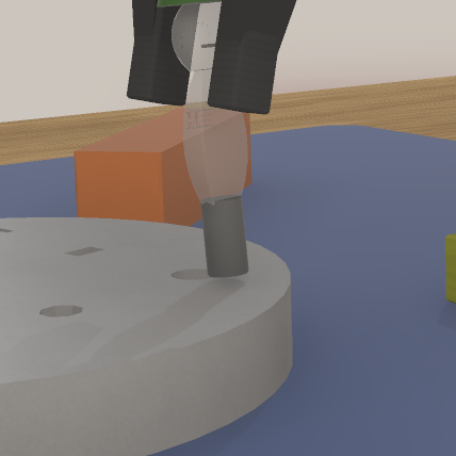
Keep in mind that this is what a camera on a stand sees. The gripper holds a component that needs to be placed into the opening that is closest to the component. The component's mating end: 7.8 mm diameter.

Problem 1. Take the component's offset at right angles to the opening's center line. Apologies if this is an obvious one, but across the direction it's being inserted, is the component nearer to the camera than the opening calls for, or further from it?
nearer
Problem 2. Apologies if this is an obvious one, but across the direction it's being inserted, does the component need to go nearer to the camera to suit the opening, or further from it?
further
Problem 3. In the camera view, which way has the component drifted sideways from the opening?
To the right
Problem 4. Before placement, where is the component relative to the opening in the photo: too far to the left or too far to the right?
It's too far to the right.
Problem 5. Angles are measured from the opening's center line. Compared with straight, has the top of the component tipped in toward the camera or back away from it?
It has tipped 4.1 degrees back away from the camera.
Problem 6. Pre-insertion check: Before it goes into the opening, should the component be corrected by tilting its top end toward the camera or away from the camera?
Its top end should be tilted 4.1° toward the camera.
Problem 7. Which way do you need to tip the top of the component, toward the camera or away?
toward
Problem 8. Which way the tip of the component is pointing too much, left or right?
It points too much to the right.
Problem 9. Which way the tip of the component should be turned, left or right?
It should be turned to the left.
